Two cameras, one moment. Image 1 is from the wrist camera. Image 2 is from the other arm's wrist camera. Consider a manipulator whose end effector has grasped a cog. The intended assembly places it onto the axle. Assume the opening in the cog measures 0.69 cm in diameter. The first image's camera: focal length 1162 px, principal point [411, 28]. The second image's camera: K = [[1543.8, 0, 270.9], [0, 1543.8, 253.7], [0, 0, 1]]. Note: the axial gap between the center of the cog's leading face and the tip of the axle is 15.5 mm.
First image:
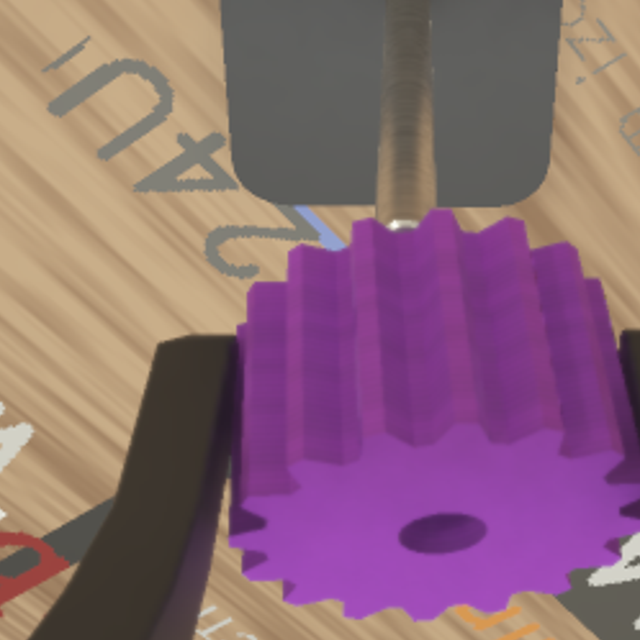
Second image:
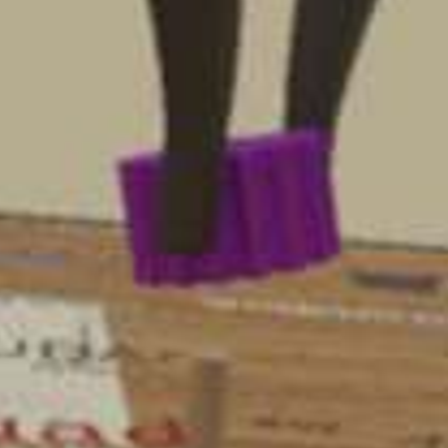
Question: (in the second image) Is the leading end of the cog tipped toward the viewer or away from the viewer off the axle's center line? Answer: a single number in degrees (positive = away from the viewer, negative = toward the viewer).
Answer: -2
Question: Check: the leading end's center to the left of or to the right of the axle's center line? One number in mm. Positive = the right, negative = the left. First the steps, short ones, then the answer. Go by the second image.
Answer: Leading end at [238, 265], axle at [212, 355]
Gap along the axis ≈ 15.5 mm
Pushed straight on, it lands at [227, 362]
Its miss has a component of 16.1 px to the right
Scale that way ≈ 6.35 px/mm
Offset = 16.1 / 6.35 = 2.5 mm
Answer: 2.5
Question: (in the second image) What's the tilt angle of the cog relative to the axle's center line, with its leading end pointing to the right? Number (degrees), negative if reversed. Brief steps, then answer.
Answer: Leading end at [238, 265]
10 mm back along its center line: [229, 202]
If it were straight, that would be at [245, 202]
The difference has a component of 16.0 px to the left
At about 6.51 px/mm, that's 16.0 / 6.51 = 2.5 mm
Its rear end leans asin(2.5 / 10) = 14° that way, so its leading end points to the right
Answer: 14
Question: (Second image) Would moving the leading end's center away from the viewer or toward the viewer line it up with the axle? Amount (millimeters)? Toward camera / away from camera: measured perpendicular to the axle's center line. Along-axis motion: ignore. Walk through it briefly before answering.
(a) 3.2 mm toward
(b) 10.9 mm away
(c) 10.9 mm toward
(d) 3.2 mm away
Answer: The second image: leading end at [238, 265], axle at [212, 355]
The first image: leading end at [422, 326], axle at [405, 248]
Let g be the gap along the axis, d the offset away from the second image's camera, and s the offset to the right in the second image
s ≈ 2.5 mm
In the second image it looks 14.2 mm out along the axis: 0.97 g + 0.26 d = 14.2
In the first image it looks 1.6 mm across the axis (right is positive): -0.88 d - 0.47 s = 1.6
Solving: g = 15.5 mm, d = -3.2 mm
Answer: d
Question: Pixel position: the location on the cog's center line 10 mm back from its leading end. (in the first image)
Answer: [432, 430]
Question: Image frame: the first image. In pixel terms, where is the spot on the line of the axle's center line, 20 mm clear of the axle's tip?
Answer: [403, 395]
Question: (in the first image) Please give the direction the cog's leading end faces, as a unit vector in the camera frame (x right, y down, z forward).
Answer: [-0.08, -0.66, 0.74]
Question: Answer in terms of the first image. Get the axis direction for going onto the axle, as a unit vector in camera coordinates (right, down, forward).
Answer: [0.00, -0.47, 0.88]
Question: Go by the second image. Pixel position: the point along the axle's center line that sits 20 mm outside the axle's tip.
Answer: [225, 232]
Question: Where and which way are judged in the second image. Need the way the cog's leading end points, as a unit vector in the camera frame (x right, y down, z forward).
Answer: [0.14, 0.98, 0.15]
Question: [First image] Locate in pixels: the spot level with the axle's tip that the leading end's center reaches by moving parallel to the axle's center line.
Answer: [421, 219]
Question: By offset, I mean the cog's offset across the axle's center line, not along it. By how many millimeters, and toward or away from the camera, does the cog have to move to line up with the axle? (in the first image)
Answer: 3.7 mm away from the camera.
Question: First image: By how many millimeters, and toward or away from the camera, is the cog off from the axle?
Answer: 3.7 mm toward the camera.
